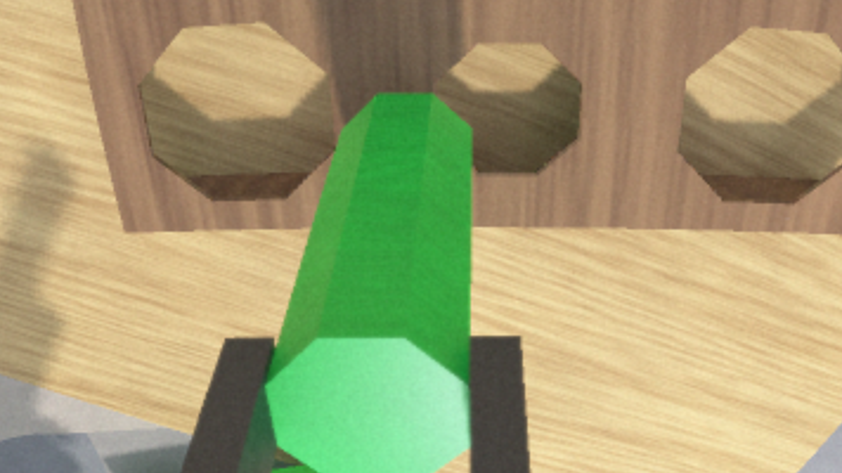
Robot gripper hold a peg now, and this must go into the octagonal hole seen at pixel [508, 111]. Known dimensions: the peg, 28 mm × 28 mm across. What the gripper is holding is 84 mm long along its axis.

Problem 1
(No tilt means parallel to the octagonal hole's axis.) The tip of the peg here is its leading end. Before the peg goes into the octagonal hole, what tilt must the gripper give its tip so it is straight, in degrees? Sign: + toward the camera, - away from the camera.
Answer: +2°

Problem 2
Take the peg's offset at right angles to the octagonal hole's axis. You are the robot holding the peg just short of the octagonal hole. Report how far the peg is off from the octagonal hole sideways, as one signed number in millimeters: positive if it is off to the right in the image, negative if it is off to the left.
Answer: -22 mm

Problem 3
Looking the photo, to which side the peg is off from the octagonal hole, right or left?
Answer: Left

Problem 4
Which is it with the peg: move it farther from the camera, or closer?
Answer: Move it closer to the camera, 6 mm.

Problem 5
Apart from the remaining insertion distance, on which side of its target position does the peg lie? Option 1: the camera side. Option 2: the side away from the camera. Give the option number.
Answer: 2

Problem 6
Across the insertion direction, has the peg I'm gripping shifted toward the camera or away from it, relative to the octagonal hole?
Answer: It has shifted away from the camera.
